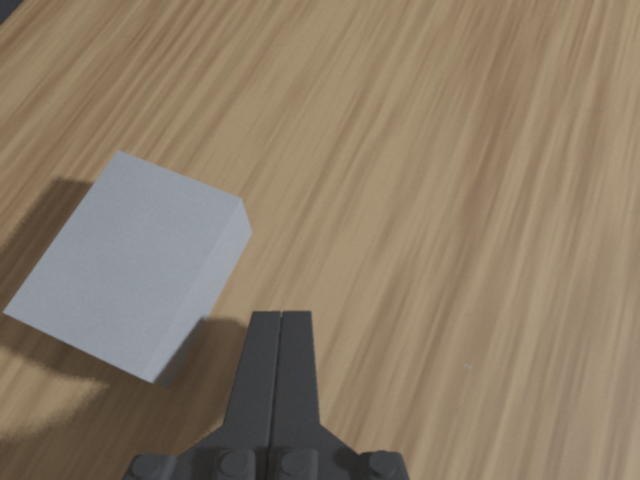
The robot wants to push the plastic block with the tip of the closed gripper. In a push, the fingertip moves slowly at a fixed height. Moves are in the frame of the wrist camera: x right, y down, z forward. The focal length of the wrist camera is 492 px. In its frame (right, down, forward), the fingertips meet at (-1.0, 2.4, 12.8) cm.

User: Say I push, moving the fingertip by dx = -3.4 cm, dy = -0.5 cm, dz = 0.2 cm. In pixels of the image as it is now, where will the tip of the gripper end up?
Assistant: (157, 312)

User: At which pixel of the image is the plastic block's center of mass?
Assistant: (142, 267)

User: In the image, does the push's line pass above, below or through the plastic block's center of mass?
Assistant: Below it

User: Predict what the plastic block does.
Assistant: It slides, and turns clockwise by about 25° (seen from above).
